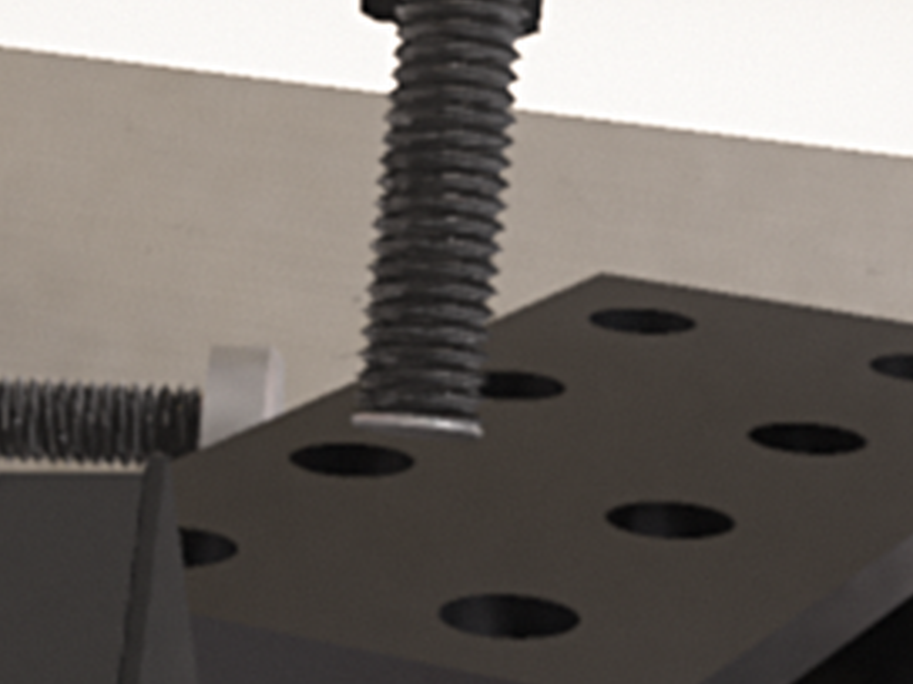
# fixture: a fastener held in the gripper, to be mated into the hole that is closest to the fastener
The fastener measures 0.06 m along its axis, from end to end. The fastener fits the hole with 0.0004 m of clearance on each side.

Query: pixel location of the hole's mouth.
(509, 616)
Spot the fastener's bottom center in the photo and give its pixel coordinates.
(416, 432)
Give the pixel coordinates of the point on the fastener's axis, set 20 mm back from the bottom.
(440, 208)
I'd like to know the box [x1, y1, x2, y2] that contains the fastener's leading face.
[351, 422, 481, 441]
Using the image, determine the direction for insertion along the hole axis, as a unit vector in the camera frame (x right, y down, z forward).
[-0.05, 0.95, 0.32]
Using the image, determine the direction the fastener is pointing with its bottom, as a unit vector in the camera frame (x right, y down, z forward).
[-0.11, 0.99, -0.06]
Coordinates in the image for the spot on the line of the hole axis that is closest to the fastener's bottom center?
(518, 433)
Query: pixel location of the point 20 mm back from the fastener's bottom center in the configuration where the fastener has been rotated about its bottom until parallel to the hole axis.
(425, 209)
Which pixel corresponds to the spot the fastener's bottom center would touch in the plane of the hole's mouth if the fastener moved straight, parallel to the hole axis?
(408, 616)
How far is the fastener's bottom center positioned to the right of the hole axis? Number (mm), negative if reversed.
-9
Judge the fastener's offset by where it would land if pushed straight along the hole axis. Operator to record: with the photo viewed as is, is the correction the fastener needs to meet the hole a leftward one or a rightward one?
Rightward
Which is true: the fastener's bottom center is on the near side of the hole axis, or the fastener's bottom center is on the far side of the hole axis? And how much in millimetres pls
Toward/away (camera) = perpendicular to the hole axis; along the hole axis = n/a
1 mm to the near side
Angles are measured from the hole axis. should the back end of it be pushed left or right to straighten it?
left
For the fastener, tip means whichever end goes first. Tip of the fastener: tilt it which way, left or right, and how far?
4° to the right
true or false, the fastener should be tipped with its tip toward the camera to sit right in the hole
false
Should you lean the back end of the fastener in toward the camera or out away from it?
toward
